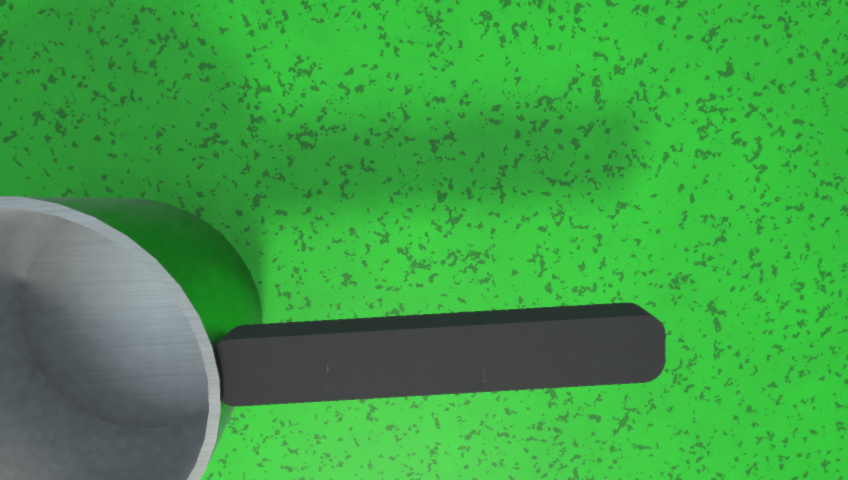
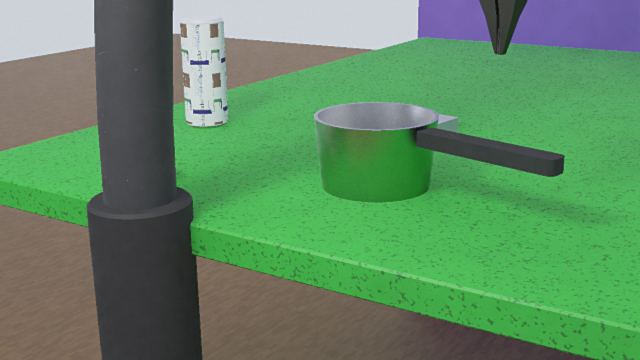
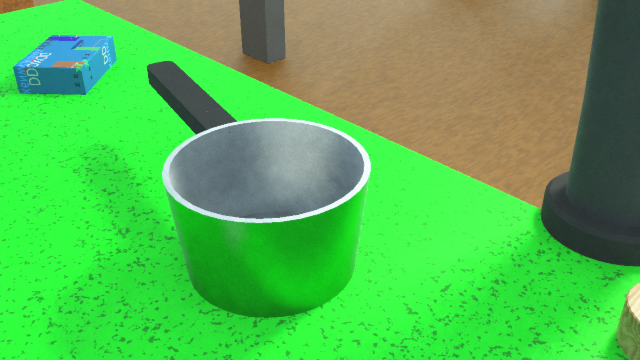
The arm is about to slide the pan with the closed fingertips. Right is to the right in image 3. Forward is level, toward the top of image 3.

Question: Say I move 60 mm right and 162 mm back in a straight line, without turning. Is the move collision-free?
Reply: Yes.
